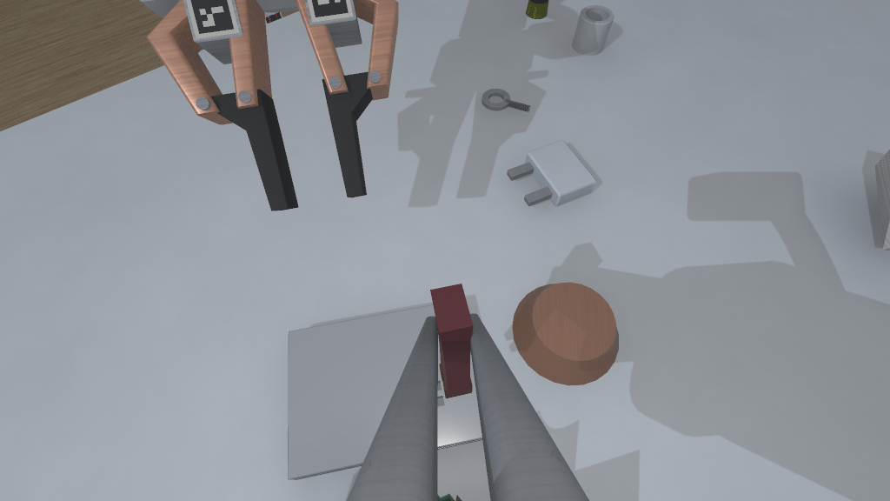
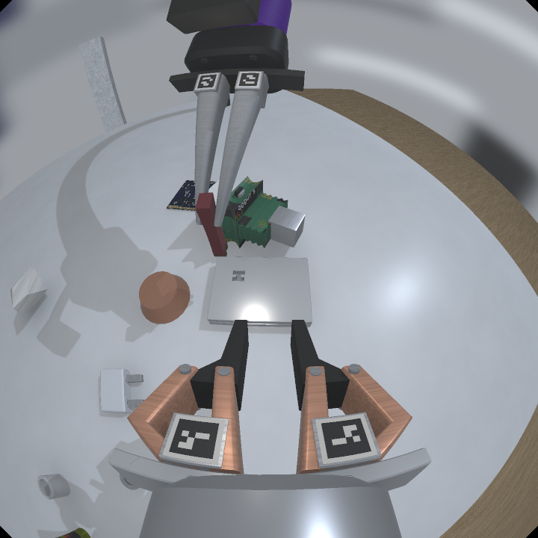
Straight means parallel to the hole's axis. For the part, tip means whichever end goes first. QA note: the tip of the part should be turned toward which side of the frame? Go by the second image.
Left
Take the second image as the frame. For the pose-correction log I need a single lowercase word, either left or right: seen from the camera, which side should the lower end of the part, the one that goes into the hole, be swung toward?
left
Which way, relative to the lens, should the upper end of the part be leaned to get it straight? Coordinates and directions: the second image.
Away from the lens
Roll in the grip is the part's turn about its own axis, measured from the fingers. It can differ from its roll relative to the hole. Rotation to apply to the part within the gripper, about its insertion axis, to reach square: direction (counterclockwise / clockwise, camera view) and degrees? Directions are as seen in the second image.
clockwise, 9°
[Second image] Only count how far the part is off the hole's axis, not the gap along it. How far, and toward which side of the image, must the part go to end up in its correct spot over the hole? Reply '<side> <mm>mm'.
right 9.5mm
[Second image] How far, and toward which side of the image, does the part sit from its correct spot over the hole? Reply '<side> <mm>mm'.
left 9.5mm
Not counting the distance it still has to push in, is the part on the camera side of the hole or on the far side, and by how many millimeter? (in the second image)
On the far side, 6.6 mm.
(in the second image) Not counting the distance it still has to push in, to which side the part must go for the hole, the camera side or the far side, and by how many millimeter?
To the camera side, 6.6 mm.
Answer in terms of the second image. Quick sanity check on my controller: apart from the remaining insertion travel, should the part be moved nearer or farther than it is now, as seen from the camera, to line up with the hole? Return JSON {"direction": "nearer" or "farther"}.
{"direction": "nearer"}
